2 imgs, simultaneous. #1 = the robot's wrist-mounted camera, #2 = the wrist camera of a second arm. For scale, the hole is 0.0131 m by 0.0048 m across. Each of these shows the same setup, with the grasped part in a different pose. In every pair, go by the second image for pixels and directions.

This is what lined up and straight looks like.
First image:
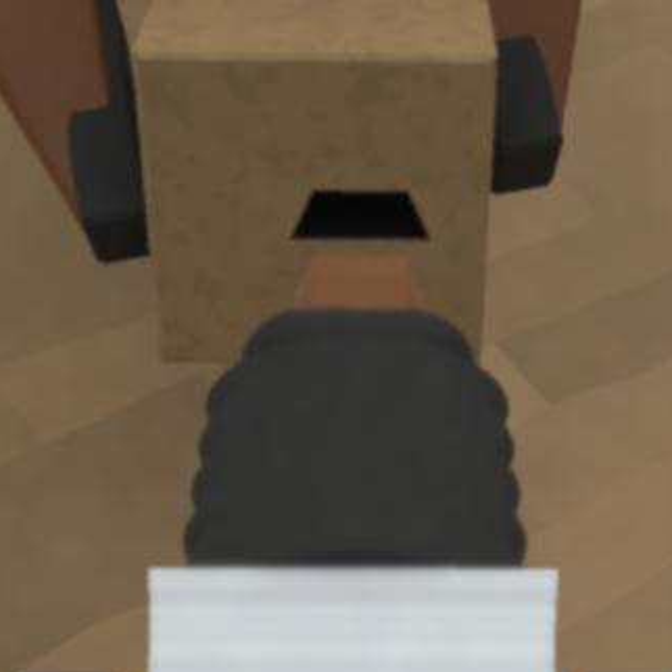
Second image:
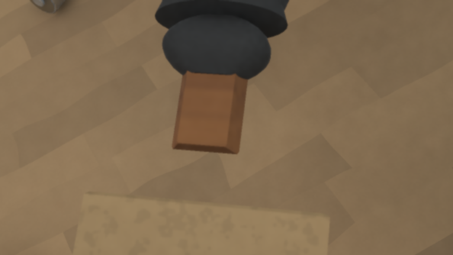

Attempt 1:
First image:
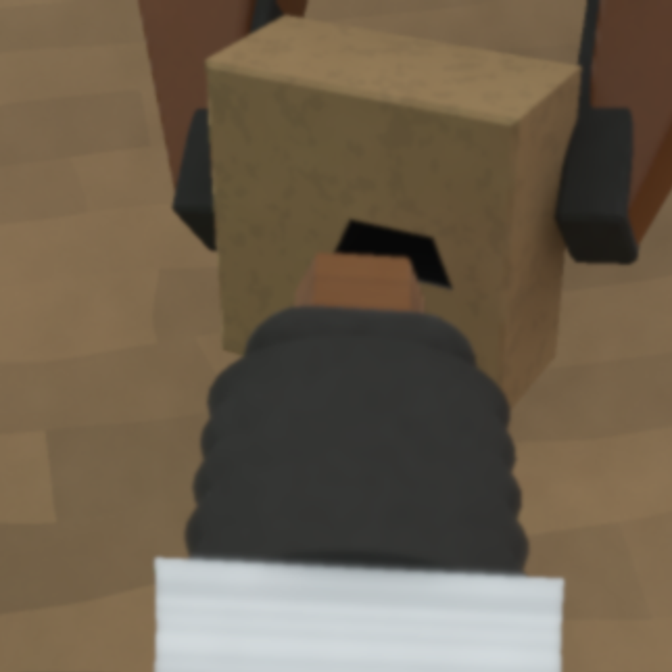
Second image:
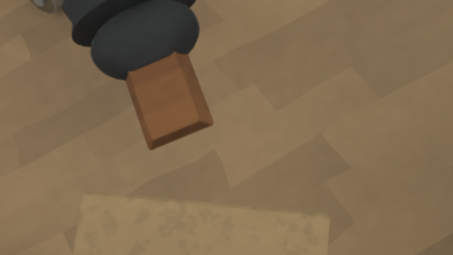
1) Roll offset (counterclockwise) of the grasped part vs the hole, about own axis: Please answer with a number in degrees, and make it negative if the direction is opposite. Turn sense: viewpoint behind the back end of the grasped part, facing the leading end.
-4
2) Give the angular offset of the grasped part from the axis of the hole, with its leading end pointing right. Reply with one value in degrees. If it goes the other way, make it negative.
+26
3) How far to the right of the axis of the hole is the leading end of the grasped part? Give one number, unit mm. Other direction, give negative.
-4.1
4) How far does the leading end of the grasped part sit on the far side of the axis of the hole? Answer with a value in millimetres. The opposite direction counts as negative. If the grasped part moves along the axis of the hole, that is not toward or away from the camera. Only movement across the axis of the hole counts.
-3.2
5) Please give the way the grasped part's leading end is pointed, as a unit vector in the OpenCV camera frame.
[0.34, 0.90, -0.27]
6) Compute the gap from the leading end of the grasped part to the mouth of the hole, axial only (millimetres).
12.7 mm

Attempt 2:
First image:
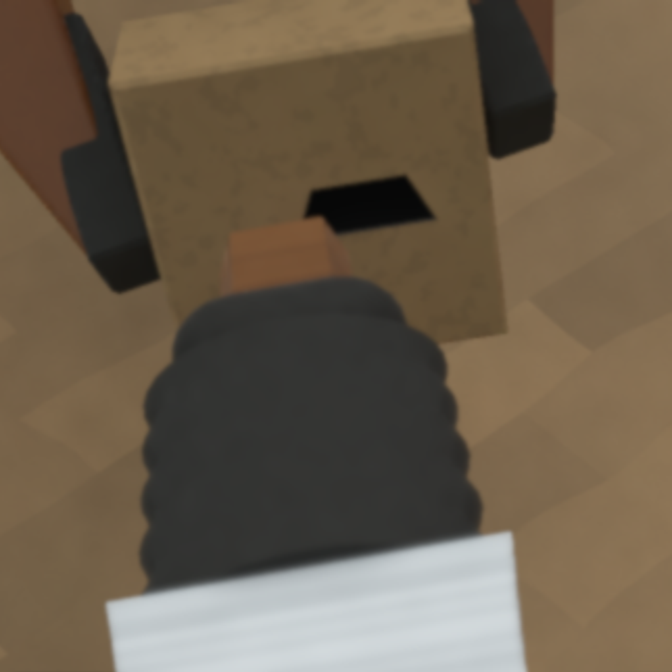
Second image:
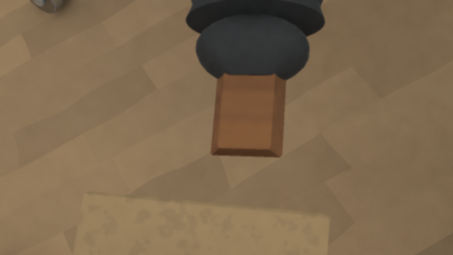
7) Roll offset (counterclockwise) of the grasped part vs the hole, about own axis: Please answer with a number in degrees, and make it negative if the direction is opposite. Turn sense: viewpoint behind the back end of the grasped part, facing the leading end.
-1
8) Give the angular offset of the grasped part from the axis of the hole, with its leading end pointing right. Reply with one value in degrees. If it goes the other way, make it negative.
+2
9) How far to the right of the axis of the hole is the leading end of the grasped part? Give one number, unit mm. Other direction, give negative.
+6.7
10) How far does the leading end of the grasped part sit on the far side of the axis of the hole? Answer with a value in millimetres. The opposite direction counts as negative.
-4.3
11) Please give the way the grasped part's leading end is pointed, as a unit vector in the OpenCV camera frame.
[-0.08, 0.96, -0.27]
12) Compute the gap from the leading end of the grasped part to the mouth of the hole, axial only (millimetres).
10.8 mm

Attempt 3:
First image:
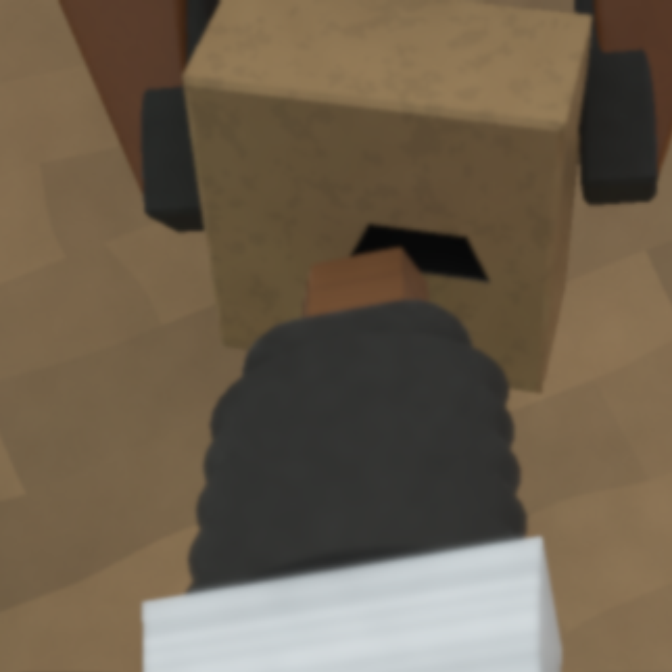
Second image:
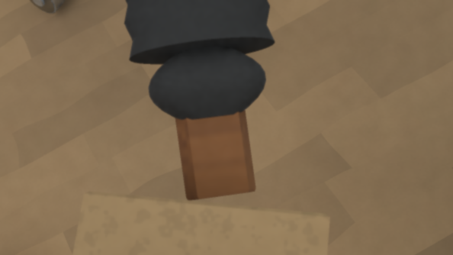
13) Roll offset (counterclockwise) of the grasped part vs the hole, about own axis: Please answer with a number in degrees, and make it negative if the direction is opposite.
+12
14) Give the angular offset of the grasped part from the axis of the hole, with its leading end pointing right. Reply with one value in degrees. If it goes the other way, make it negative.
+15
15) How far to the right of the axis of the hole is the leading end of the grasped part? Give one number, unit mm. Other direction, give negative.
+4.1
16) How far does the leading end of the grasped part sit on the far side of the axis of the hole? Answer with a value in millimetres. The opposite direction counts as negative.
-1.1
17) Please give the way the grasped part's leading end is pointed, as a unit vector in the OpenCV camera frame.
[0.14, 0.99, 0.00]
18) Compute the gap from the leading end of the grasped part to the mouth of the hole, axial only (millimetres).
4.3 mm

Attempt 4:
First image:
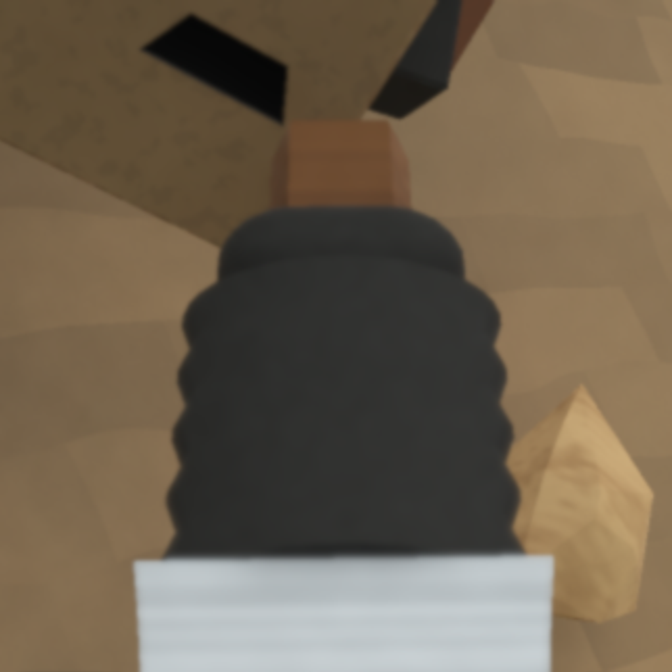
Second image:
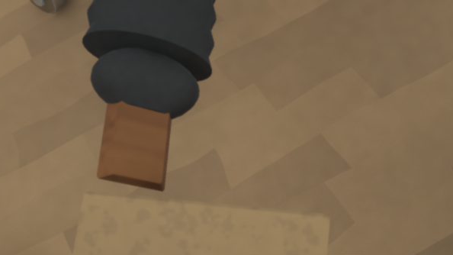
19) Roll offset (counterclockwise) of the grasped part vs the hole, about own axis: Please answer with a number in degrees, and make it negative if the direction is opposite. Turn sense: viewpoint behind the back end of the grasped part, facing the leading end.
+31
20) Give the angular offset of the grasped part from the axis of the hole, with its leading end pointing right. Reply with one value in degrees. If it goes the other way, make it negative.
+3
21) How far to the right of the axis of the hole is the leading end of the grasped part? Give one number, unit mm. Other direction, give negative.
-10.1
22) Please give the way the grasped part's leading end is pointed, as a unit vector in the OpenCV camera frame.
[-0.06, 0.94, -0.33]
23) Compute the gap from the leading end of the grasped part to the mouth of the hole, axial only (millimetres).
5.0 mm

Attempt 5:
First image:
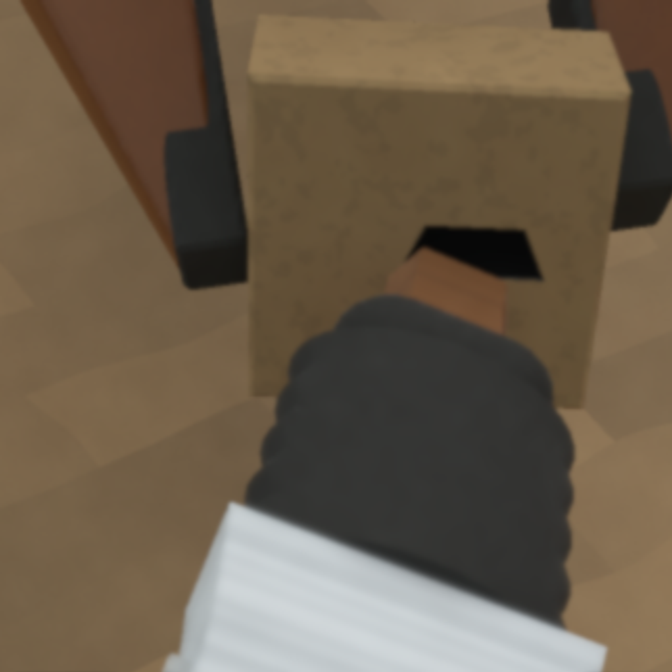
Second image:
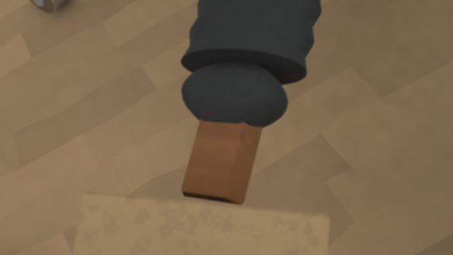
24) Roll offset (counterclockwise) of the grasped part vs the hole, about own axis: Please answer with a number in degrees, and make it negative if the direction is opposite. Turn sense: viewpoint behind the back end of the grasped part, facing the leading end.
-18
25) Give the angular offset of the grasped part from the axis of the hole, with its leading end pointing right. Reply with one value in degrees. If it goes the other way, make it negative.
-7
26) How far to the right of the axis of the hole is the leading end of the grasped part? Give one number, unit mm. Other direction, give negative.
+1.7
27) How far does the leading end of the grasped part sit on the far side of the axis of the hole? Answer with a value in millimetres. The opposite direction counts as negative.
+0.5
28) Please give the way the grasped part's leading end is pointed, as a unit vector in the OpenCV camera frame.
[-0.24, 0.95, -0.21]
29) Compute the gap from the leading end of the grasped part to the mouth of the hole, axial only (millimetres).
4.1 mm
